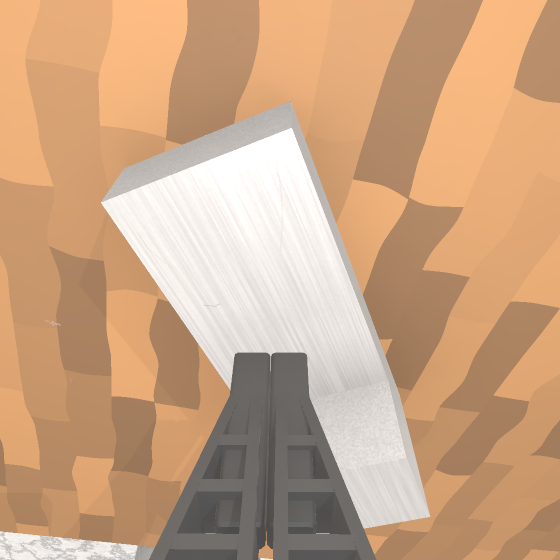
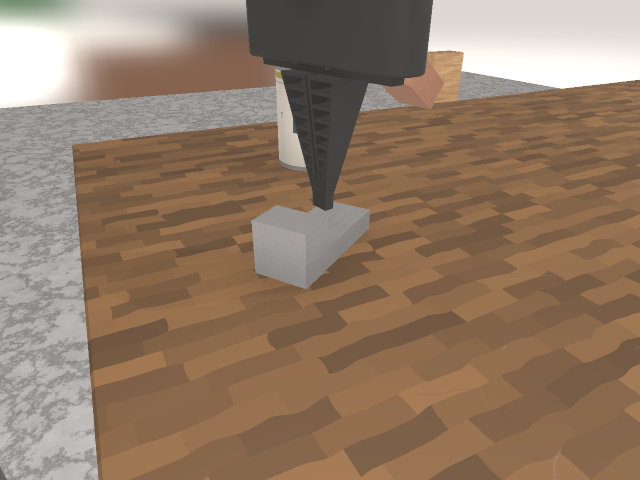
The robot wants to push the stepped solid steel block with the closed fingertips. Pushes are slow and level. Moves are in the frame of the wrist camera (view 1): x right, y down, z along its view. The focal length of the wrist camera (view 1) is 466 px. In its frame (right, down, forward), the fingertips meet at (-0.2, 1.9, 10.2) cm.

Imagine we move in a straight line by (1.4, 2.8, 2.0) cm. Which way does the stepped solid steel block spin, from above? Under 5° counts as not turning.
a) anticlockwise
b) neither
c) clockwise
b

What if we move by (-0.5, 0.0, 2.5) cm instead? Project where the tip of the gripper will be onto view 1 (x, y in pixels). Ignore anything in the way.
(254, 347)

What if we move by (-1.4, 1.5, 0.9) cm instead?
(214, 419)

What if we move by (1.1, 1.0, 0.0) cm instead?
(322, 408)
